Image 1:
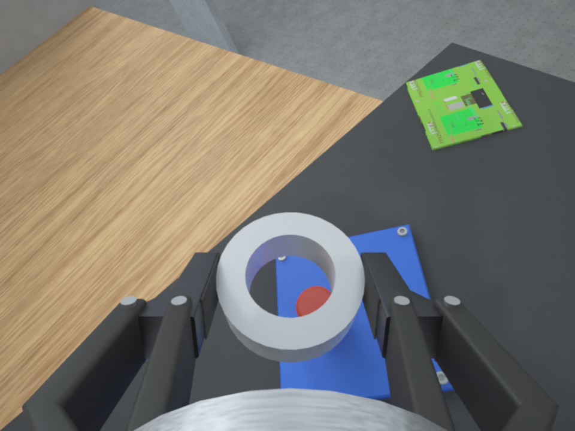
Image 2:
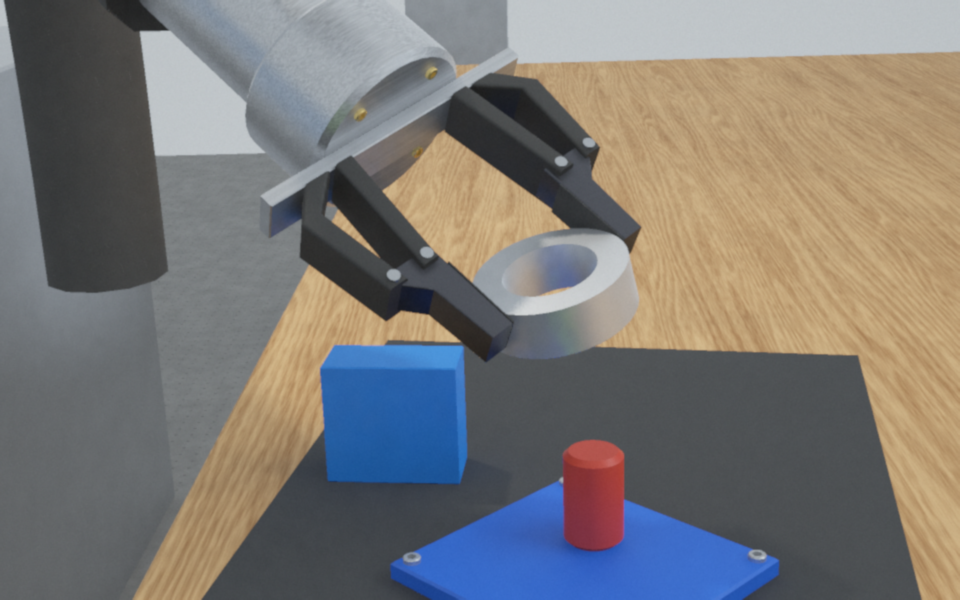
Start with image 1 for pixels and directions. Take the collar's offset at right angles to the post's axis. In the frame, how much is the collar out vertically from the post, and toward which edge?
13 mm, toward the bottom edge

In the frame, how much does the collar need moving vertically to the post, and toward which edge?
13 mm, toward the top edge

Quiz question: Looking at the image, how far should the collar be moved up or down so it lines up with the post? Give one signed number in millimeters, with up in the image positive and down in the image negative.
+13 mm

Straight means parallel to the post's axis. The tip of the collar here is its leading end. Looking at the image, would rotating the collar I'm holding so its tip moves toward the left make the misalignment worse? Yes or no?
Yes

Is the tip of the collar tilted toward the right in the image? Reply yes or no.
no

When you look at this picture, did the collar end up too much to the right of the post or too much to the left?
right

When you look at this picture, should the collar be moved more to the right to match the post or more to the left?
left
